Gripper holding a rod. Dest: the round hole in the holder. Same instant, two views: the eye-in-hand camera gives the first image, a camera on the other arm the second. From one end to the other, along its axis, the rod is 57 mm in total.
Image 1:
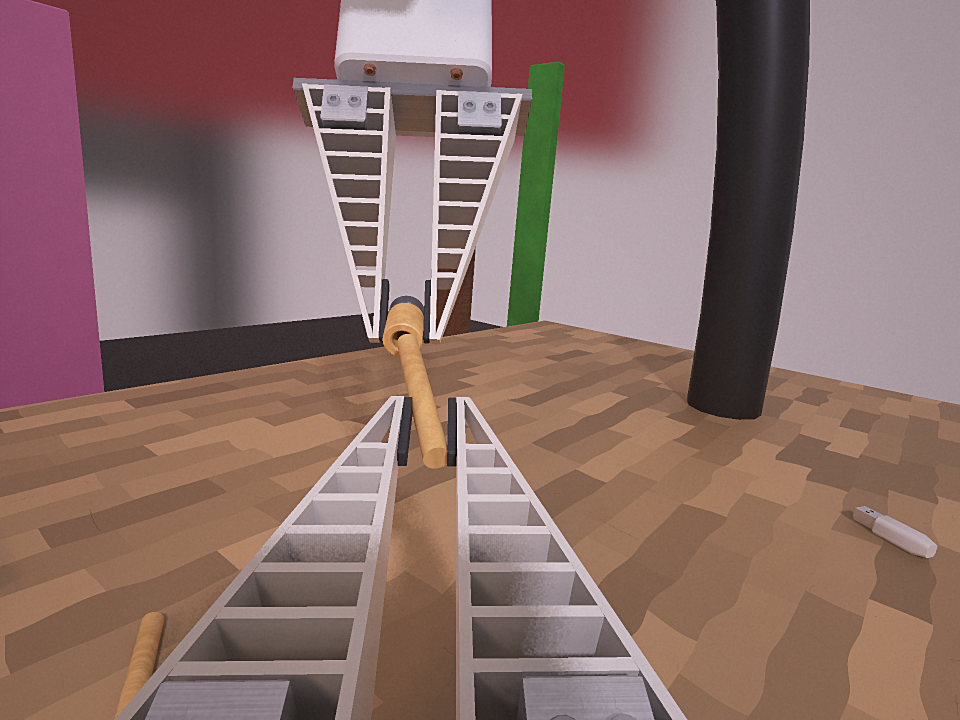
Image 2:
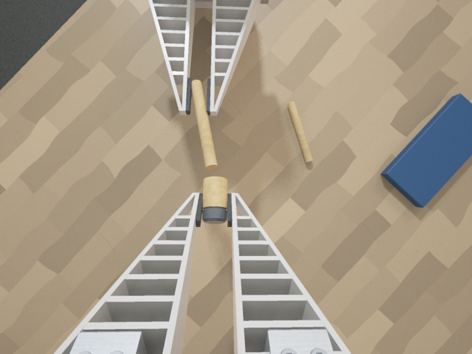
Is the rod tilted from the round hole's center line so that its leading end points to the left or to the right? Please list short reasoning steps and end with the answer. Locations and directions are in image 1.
Leading end at x=407, y=342
50 mm back along its center line: x=431, y=439
If it were straight, that would be at x=393, y=438
The difference has a component of 38.6 px to the right
At about 3.89 px/mm, that's 38.6 / 3.89 = 9.9 mm
Its back end leans asin(9.9 / 50) = 11° that way, so its leading end points to the left
Answer: left

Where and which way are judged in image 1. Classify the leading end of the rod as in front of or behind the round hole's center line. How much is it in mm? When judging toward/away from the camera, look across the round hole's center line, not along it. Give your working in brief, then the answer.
Image 1: leading end at x=407, y=342, round hole at x=402, y=341
Image 2: leading end at x=211, y=167, round hole at x=215, y=179
Let g be the gap along the axis, d the offset away from image 1's camera, and s the offset to the right in image 1
s ≈ 1.7 mm
In image 1 it looks 0.2 mm out along the axis: 0.5 g + 0.87 d - 0.01 s = 0.2
In image 2 it looks 7.2 mm out along the axis: 0.95 g - 0.29 d - 0.06 s = 7.2
Solving: g = 6.6 mm, d = -3.5 mm
Answer: 3.5 mm in front

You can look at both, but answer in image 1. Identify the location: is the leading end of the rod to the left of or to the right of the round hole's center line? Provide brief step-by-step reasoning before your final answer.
Leading end at x=407, y=342, round hole at x=402, y=341
Gap along the axis ≈ 6.6 mm
Pushed straight in, it lands at x=408, y=333
Its miss has a component of 5.1 px to the right
Scale that way ≈ 2.93 px/mm
Offset = 5.1 / 2.93 = 1.7 mm
Answer: right
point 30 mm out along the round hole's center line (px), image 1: x=394, y=390
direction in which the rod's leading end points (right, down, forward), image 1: [-0.23, -0.53, 0.82]
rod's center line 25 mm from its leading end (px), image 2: x=204, y=128
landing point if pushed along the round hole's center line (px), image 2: x=211, y=178

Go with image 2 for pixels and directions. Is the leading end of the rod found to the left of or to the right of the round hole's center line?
left

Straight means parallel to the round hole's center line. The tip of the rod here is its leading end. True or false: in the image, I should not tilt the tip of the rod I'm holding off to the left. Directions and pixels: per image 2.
False

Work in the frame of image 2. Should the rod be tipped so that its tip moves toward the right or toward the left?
Its tip should move toward the left.
